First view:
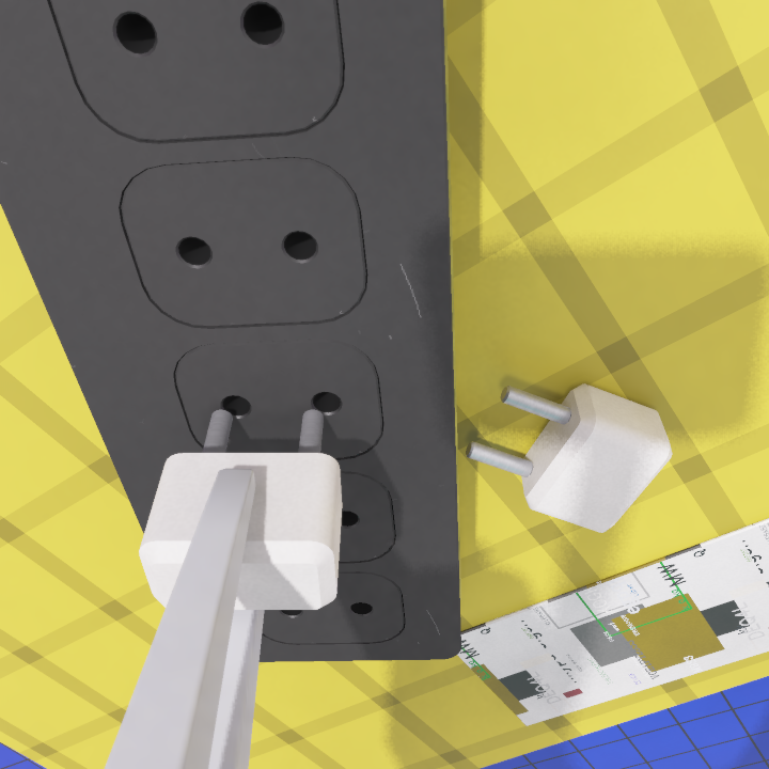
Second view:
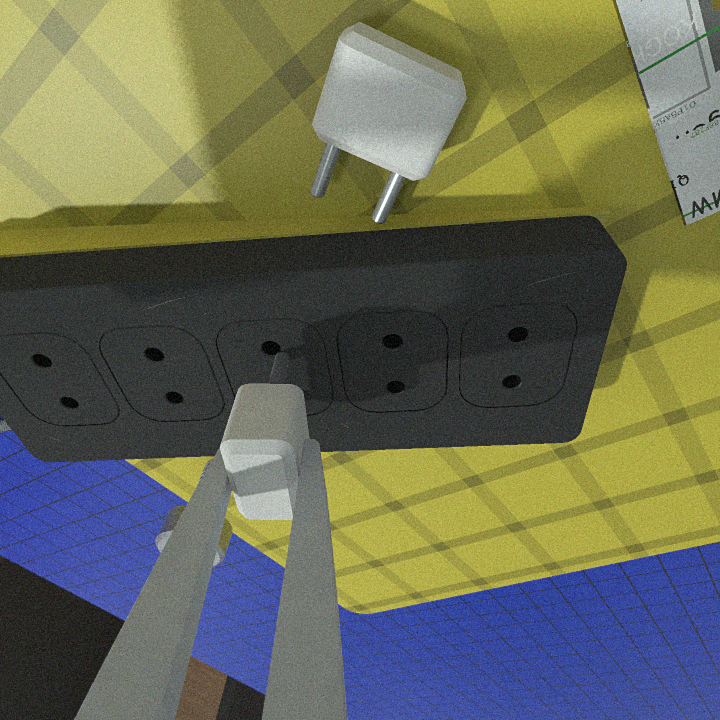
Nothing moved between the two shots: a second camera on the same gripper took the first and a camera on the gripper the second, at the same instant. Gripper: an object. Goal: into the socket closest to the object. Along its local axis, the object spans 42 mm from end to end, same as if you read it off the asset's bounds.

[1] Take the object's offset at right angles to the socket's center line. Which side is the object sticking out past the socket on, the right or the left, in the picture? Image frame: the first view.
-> left

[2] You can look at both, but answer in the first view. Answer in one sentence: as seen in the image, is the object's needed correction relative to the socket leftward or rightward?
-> Its needed correction is rightward.

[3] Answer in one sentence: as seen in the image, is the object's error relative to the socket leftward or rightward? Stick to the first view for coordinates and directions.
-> Its error is leftward.

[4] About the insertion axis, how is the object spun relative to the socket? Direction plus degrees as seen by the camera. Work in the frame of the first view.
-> CW 4°

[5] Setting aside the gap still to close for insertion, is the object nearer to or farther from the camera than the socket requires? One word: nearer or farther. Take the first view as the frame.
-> farther
